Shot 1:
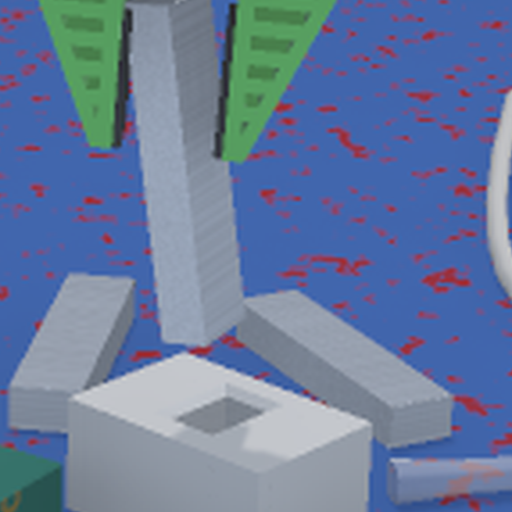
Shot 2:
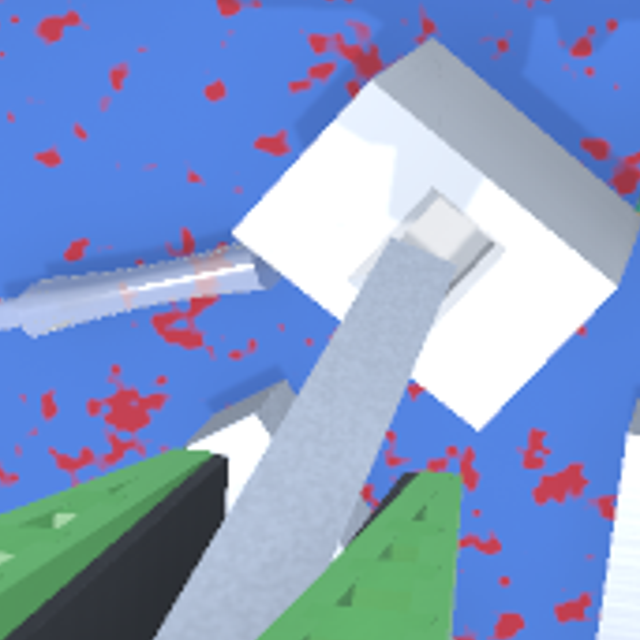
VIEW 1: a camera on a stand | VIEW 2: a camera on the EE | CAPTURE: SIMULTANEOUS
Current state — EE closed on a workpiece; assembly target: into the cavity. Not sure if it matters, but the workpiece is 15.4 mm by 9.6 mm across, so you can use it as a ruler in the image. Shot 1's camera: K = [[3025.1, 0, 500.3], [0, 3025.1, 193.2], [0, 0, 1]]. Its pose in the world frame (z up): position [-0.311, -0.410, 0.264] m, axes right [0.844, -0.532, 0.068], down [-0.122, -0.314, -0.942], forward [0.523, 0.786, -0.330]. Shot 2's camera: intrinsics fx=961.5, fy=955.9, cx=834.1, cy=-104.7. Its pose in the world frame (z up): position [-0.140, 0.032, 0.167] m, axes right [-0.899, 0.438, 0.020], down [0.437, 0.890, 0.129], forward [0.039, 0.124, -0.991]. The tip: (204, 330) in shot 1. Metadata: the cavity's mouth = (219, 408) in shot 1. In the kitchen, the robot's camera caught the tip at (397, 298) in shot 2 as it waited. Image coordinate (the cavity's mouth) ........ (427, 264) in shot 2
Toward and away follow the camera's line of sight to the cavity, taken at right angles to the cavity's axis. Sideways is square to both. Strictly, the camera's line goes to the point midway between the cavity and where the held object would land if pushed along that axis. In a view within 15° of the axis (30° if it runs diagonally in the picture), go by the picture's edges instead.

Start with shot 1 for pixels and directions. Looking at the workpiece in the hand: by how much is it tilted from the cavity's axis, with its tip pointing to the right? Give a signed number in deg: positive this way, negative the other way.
8.0

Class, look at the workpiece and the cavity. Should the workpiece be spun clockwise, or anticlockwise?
clockwise

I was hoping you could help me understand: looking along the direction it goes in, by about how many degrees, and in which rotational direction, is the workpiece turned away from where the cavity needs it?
12.5° counterclockwise

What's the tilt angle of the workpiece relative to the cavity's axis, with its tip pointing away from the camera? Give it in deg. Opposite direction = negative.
-1.1

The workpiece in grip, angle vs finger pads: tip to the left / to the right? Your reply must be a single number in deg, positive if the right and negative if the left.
11.5

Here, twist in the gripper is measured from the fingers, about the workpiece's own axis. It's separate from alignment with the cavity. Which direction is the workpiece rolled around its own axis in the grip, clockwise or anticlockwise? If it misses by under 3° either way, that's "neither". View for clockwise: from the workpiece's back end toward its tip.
Clockwise

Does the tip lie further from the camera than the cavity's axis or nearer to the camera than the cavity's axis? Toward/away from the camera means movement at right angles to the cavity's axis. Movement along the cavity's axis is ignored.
Nearer
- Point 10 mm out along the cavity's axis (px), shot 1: (221, 361)
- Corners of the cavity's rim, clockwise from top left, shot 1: (167, 412), (226, 387), (270, 404), (211, 429)
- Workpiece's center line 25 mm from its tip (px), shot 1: (190, 208)
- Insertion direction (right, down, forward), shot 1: [-0.07, 0.94, 0.33]
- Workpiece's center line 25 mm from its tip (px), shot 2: (333, 423)
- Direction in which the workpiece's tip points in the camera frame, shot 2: [-0.16, -0.15, 0.98]
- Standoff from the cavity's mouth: 18.7 mm
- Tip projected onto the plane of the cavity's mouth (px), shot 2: (449, 232)
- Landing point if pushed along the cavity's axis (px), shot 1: (200, 419)
